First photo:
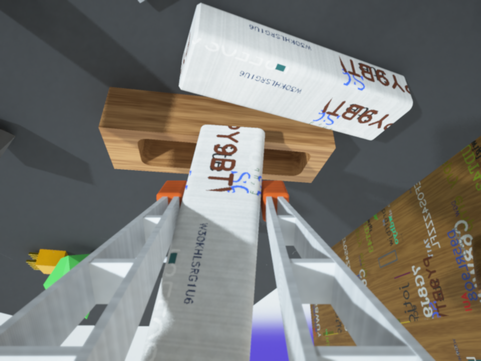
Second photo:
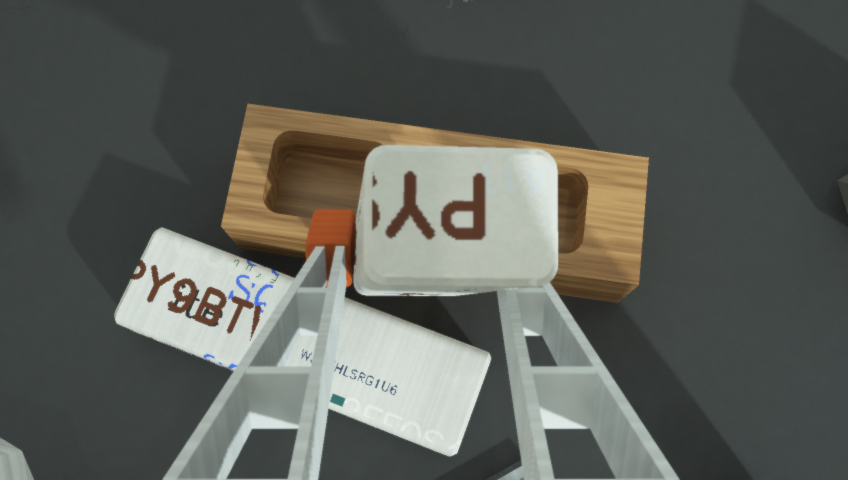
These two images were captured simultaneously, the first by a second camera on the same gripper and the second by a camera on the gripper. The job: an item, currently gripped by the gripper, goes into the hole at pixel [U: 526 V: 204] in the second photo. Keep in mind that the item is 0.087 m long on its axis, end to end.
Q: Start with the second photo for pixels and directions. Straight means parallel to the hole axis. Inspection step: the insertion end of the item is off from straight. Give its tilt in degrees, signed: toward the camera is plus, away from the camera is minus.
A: -9°
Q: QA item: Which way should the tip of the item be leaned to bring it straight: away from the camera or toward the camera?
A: The tip should be leaned 9° toward the camera.
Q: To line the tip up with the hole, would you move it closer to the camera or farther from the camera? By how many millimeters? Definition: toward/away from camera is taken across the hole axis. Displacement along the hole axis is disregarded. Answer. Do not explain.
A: Farther, 18.8 mm
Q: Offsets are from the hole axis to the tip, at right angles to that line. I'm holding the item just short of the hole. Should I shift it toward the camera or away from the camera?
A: I should shift it away from the camera.
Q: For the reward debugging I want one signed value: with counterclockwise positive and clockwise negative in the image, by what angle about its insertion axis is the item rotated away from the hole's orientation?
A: 8°
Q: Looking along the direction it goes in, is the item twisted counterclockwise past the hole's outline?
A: Yes.
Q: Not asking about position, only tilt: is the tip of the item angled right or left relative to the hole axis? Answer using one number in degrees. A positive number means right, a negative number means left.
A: -7
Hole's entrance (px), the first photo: x=172, y=154
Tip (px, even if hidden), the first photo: x=233, y=141
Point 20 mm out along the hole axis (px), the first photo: x=167, y=194
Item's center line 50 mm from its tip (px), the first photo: x=215, y=253
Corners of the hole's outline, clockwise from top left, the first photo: x=135, y=137, x=205, y=143, x=203, y=169, x=142, y=165
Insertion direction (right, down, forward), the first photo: [0.00, -0.87, 0.49]
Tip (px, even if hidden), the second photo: x=408, y=256
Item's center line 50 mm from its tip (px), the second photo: x=432, y=238
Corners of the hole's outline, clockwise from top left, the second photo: x=472, y=154, x=590, y=170, x=581, y=256, x=460, y=239
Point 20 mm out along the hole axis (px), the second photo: x=537, y=176
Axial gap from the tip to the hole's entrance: 2.6 mm
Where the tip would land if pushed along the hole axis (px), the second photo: x=409, y=259
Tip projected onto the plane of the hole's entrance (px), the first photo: x=233, y=136
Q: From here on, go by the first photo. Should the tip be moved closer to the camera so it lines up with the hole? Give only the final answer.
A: No
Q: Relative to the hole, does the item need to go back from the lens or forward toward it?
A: Back from the lens, 17.4 mm.
